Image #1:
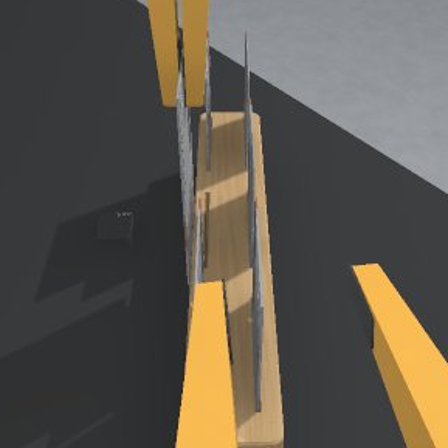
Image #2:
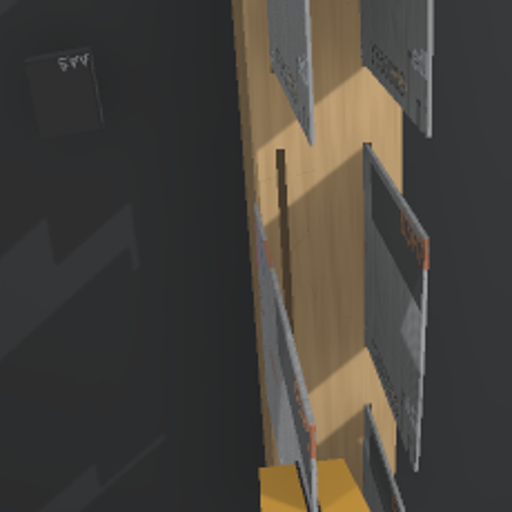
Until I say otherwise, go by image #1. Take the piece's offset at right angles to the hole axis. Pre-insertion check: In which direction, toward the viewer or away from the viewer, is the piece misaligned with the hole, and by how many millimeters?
Toward the viewer, 11 mm
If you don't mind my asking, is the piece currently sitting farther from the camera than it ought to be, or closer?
closer
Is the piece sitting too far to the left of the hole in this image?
Yes
